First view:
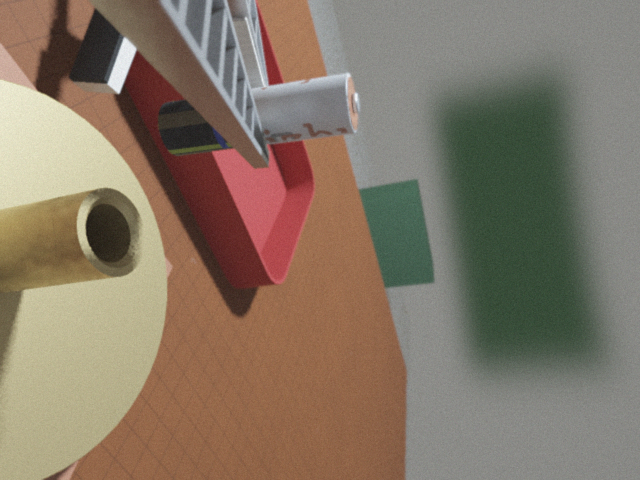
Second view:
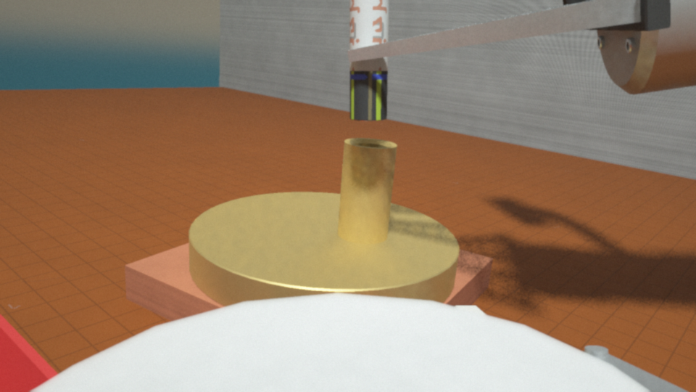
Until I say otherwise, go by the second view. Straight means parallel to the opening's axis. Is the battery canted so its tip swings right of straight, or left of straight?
Right

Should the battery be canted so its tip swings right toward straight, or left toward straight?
Left

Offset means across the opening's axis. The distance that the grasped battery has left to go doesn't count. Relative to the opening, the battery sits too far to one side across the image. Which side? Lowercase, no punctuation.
left

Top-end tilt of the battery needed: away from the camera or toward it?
The top end needs tilting 3° toward the camera.

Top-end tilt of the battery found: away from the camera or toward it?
The top end is tilted 3° away from the camera.

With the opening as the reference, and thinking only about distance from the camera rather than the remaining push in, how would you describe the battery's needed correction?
Further from the camera

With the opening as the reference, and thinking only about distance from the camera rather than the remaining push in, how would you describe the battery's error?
Closer to the camera than the target

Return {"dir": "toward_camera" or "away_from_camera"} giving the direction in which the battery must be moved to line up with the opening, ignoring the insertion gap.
{"dir": "away_from_camera"}
